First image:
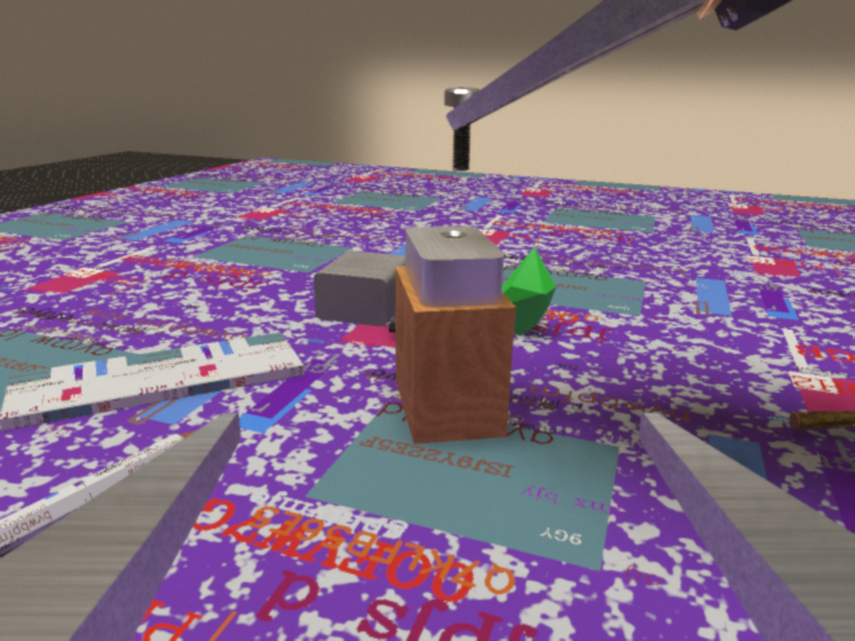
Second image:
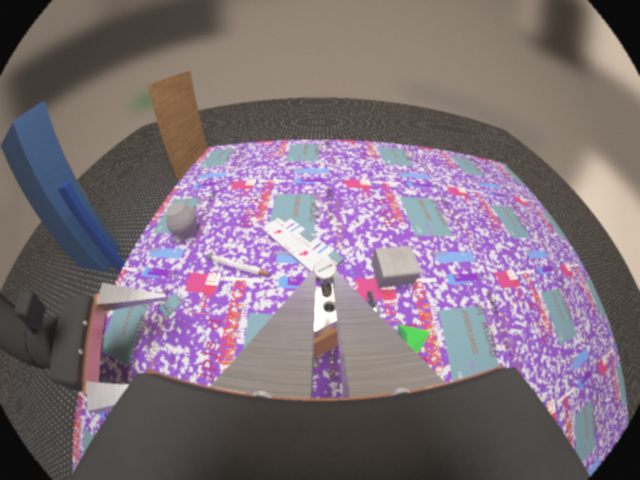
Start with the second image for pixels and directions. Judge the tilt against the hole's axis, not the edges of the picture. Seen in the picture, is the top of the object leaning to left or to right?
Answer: left

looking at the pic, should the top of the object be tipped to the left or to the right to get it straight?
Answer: right

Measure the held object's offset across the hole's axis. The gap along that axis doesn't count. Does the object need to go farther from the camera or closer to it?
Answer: Farther from the camera, by 4 mm.

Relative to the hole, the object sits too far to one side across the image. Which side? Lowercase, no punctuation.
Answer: left

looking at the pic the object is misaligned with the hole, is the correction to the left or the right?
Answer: to the right

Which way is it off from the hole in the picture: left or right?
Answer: Left
